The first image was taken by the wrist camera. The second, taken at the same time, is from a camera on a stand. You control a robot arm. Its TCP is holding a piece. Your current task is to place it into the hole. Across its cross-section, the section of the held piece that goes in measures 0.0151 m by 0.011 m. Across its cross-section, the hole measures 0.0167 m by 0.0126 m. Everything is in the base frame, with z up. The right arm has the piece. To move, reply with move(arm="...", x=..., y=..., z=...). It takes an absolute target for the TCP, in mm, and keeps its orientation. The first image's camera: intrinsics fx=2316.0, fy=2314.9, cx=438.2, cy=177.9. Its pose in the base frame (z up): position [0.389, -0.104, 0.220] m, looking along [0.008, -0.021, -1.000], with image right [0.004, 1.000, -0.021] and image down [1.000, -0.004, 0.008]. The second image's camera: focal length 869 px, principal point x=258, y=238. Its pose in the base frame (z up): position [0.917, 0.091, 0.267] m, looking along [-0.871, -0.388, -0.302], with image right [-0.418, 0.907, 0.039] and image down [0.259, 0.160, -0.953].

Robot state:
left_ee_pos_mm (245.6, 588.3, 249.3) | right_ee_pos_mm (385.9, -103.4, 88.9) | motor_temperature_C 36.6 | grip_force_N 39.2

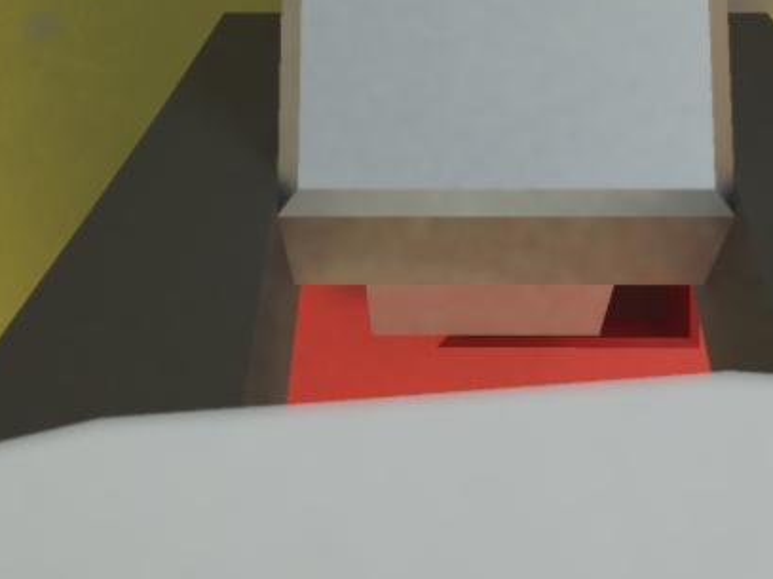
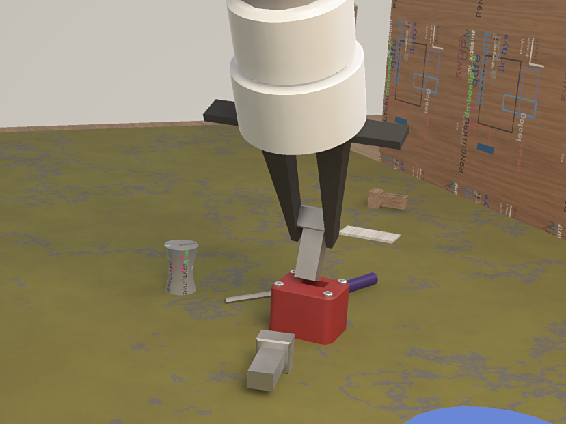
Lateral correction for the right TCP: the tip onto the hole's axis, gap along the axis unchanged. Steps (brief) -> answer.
Now at (385.9, -103.4, 88.9)
Move by (-0.5, 5.7, 0.0)
x: 385.9 - 0.5 = 385.4
y: -103.4 + 5.7 = -97.7
z: 88.9 + 0.0 = 88.9
Answer: move(arm="right", x=385.4, y=-97.7, z=88.9)

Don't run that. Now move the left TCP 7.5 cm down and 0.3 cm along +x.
move(arm="left", x=248.6, y=588.3, z=174.3)
